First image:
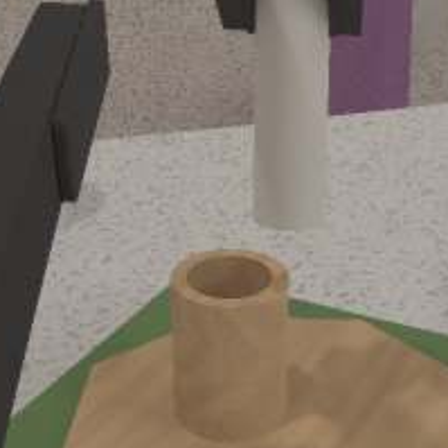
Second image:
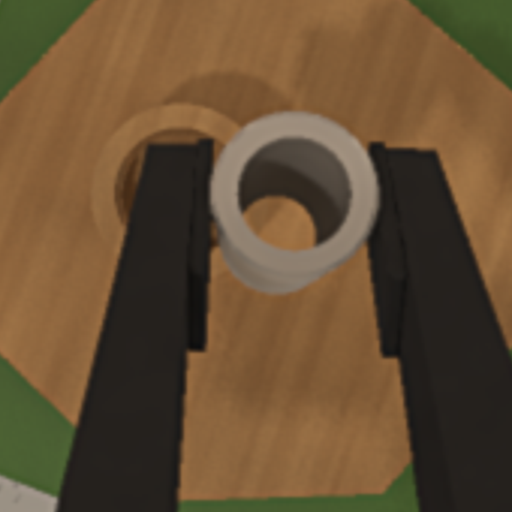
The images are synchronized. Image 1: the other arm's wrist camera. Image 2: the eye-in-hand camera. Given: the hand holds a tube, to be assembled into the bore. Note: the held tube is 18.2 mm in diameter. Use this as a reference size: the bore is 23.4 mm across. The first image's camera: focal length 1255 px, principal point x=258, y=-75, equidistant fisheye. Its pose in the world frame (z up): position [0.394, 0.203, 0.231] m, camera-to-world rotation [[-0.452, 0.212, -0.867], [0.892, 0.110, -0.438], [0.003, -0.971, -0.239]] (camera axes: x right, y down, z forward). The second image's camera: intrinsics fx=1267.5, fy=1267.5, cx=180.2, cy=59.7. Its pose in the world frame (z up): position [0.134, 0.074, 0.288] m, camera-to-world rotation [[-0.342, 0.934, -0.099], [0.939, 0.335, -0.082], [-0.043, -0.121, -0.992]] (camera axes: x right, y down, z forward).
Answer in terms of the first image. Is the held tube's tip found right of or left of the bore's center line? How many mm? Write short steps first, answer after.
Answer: Tip at x=288, y=217, bore at x=229, y=276
Gap along the axis ≈ 22.6 mm
Pushed straight in, it lands at x=287, y=294
Its miss has a component of 58.0 px right
Scale that way ≈ 3.79 px/mm
Offset = 58.0 / 3.79 = 15.3 mm
=> Right, 15.3 mm

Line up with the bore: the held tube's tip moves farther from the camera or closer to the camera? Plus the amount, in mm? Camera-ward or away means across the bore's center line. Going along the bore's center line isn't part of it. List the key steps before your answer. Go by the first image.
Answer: Tip at x=288, y=217, bore at x=229, y=276
Gap along the axis ≈ 22.6 mm
Pushed straight in, it lands at x=287, y=294
Its miss has a component of 17.0 px closer to the camera
Scale that way ≈ 1.89 px/mm
Offset = 17.0 / 1.89 = 9.0 mm
=> Farther, 9.0 mm

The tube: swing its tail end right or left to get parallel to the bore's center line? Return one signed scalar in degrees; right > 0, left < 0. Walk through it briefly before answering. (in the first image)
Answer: Tip at x=288, y=217
50 mm back along its center line: x=292, y=25
If it were straight, that would be at x=290, y=30
The difference has a component of 2.1 px right
At about 4.13 px/mm, that's 2.1 / 4.13 = 0.5 mm
Its tail end leans asin(0.5 / 50) = 1° that way, so its tip points left
=> -1

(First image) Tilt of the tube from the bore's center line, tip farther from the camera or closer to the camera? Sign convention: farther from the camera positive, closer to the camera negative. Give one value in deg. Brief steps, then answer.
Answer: If it were straight, the tube would be seen about 63° from end-on
It's seen about 68° from end-on
Its tail end leans 68 - 63 = 5° farther from the camera, so its tip points closer to the camera
=> -5

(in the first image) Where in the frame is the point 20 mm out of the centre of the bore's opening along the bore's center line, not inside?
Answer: x=229, y=210

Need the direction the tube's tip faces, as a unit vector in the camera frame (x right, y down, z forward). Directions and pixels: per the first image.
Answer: [-0.01, 0.99, 0.16]

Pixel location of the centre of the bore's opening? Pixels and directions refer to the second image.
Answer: x=179, y=192

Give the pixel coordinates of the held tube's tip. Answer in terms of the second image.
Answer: x=275, y=235

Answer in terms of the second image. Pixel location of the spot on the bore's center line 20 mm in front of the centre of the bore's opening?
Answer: x=174, y=190

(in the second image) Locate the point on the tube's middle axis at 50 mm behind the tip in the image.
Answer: x=288, y=206

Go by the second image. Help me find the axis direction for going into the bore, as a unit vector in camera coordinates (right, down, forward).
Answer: [0.04, 0.12, 0.99]

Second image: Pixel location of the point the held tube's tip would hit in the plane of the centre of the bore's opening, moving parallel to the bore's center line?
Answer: x=271, y=233

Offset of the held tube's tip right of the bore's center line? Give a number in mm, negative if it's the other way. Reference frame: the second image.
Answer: 16.3

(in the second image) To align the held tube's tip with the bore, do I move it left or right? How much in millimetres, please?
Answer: Left, 16.3 mm

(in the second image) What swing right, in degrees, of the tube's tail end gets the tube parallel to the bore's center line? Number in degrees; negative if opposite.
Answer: 0
